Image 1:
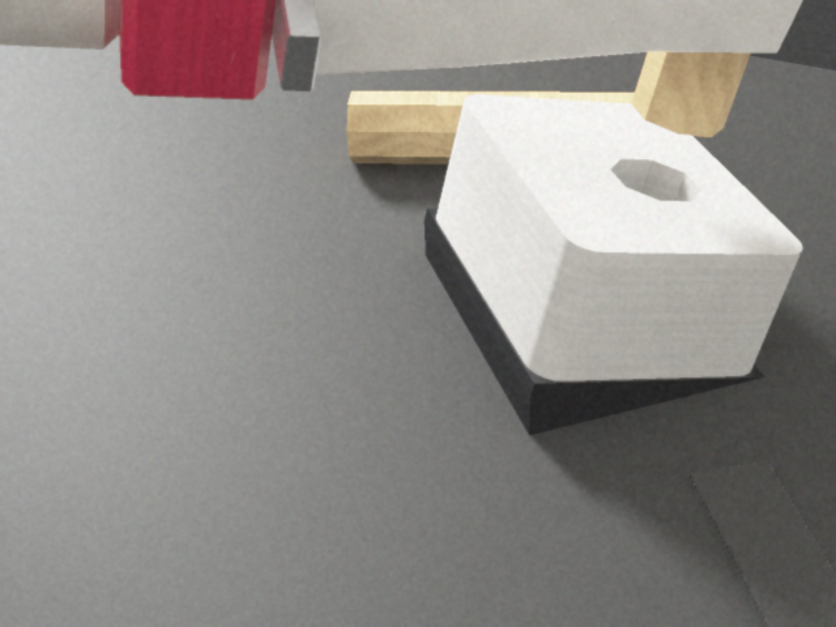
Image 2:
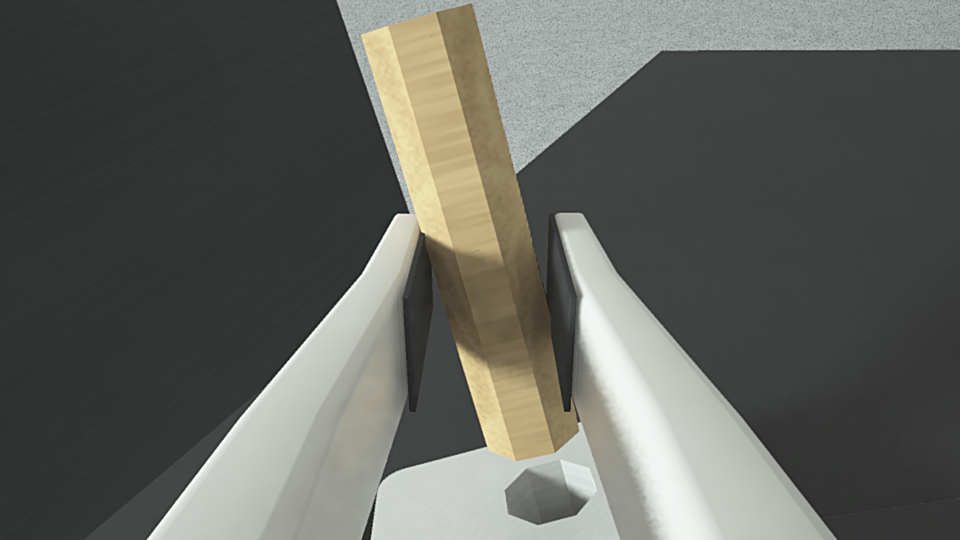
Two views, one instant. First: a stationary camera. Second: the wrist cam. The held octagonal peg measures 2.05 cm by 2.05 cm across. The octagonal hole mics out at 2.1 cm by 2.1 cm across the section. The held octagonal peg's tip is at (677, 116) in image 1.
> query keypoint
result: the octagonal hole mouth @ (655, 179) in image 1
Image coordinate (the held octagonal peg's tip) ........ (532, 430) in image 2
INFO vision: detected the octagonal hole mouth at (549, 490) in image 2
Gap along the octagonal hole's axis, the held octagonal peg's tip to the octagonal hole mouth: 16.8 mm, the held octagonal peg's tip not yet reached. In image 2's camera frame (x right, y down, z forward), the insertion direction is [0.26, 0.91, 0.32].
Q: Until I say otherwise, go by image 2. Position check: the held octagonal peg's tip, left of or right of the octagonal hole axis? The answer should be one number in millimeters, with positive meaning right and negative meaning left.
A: 0.0
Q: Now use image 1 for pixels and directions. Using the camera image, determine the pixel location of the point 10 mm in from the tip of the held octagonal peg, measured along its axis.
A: (690, 76)
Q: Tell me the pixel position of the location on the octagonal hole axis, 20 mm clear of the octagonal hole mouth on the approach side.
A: (681, 103)
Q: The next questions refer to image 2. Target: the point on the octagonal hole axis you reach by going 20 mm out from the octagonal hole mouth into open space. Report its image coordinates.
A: (529, 418)
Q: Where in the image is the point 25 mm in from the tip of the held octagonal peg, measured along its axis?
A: (505, 332)
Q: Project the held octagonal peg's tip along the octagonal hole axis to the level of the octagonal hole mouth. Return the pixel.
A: (549, 490)
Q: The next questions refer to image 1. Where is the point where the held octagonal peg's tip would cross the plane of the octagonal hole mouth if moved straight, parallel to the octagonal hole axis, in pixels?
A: (655, 179)
